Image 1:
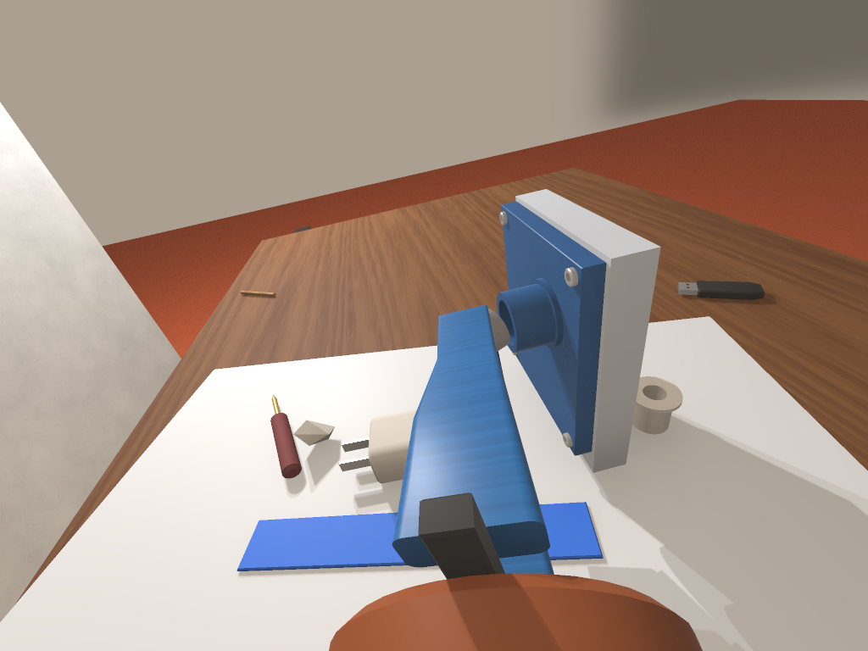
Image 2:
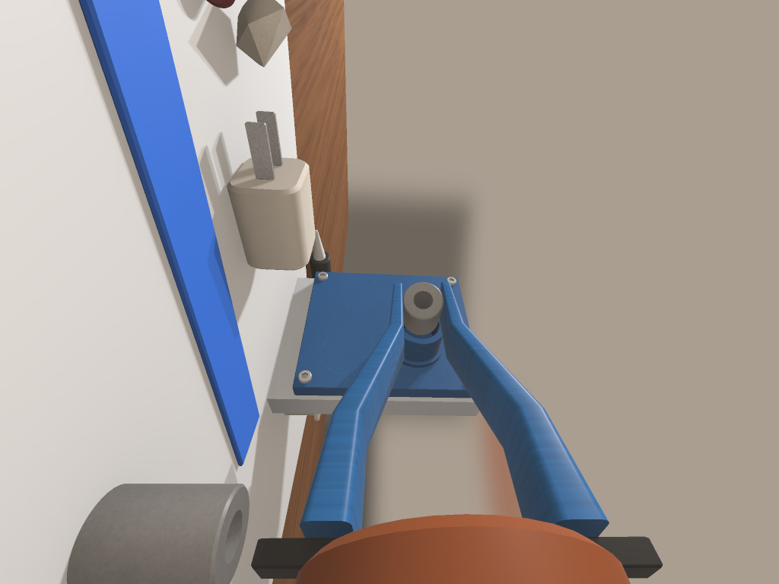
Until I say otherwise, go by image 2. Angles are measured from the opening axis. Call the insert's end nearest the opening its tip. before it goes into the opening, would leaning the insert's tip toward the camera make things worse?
no
